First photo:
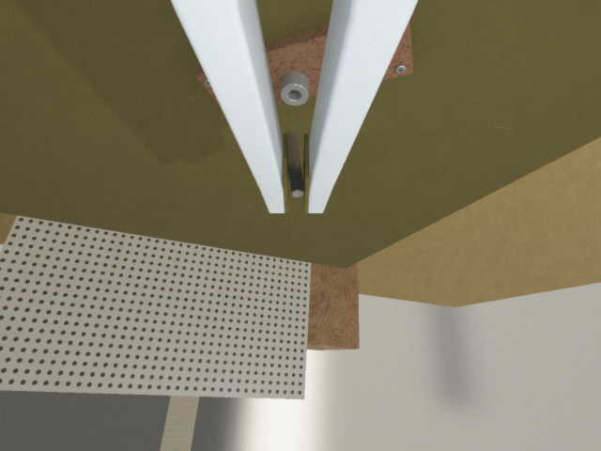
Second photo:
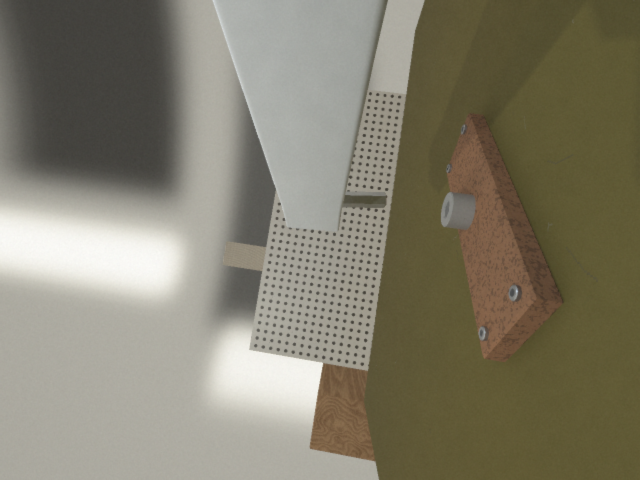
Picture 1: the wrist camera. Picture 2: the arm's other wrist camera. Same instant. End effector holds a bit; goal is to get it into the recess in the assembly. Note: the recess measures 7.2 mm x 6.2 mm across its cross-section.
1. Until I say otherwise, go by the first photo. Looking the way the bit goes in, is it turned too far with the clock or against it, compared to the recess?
With it
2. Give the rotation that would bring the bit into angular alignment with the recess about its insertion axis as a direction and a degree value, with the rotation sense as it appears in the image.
anticlockwise 21 deg
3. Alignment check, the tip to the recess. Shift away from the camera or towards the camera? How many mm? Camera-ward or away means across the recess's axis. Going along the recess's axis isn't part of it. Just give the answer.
0 mm
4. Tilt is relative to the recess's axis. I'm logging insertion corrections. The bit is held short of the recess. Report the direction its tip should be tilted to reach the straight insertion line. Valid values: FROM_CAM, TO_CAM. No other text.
TO_CAM
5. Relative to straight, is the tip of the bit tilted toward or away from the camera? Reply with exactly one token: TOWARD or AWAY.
AWAY
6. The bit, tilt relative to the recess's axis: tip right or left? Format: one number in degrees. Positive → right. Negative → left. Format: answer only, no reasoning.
-9
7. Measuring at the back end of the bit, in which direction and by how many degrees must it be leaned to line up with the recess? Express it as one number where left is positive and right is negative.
+9°
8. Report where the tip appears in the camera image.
[290, 135]
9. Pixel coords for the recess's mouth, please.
[294, 95]
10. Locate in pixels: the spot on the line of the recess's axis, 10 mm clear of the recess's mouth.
[293, 111]
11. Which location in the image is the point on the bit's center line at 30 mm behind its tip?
[297, 188]
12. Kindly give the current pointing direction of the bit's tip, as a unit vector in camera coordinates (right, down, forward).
[-0.11, -0.89, 0.44]
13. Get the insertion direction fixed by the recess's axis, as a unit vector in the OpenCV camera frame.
[0.06, -0.92, 0.39]
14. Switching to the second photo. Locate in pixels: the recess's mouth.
[446, 209]
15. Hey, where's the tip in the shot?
[385, 200]
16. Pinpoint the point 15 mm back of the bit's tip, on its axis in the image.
[348, 199]
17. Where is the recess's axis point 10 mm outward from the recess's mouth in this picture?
[421, 205]
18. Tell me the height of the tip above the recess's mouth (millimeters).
25 mm
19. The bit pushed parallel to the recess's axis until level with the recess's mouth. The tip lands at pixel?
[446, 208]
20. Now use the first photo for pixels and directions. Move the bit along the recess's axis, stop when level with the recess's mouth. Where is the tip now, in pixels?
[294, 95]
